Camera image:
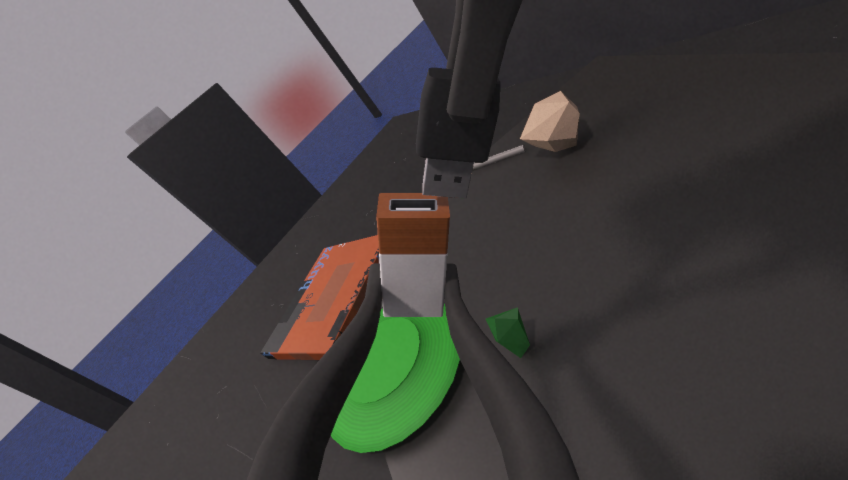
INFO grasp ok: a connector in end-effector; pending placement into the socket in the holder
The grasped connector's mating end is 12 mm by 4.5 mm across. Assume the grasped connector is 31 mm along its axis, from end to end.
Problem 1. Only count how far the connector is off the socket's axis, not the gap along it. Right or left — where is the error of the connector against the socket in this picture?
Right
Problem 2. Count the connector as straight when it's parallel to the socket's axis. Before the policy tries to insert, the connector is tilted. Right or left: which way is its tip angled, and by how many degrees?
Left, 6 degrees
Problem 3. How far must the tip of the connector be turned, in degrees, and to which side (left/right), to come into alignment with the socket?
6 degrees, right
